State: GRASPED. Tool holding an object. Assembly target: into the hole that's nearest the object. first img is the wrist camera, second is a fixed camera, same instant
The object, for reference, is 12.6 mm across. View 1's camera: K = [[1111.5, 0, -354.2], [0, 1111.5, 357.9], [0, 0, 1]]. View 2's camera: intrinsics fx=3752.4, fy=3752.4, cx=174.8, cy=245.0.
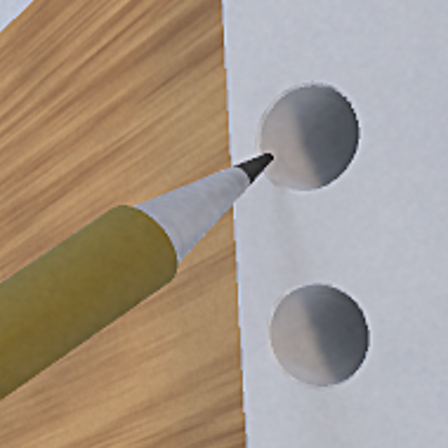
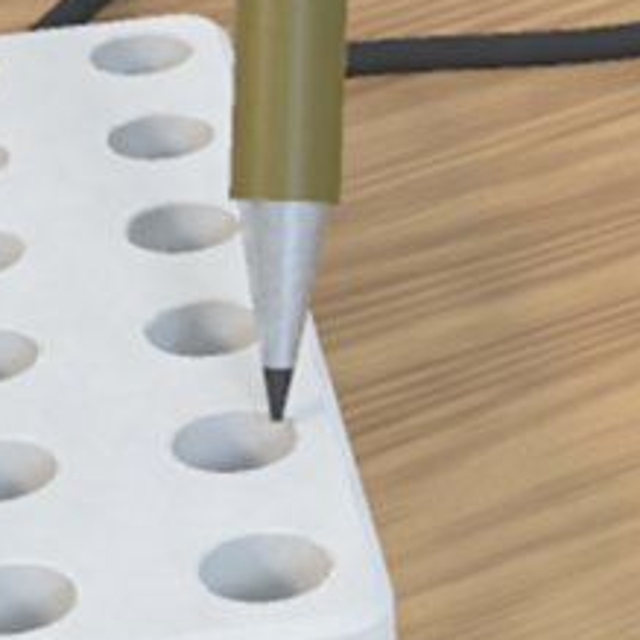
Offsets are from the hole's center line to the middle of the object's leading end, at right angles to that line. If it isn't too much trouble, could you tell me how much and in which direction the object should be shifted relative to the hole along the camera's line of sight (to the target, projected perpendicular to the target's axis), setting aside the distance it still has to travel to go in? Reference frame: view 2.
2.1 mm toward the camera
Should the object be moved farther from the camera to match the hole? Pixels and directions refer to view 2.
No
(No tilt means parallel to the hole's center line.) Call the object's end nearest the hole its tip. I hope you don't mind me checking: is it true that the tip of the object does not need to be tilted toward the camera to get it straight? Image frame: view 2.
Yes
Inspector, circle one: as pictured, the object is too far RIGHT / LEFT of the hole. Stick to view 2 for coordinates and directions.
Right
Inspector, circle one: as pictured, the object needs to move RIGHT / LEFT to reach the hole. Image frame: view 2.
Left
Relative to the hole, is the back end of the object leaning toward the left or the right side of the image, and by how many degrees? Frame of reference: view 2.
Toward the right side, 7 degrees
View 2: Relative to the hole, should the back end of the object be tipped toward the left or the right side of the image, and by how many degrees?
Toward the left side, 7 degrees
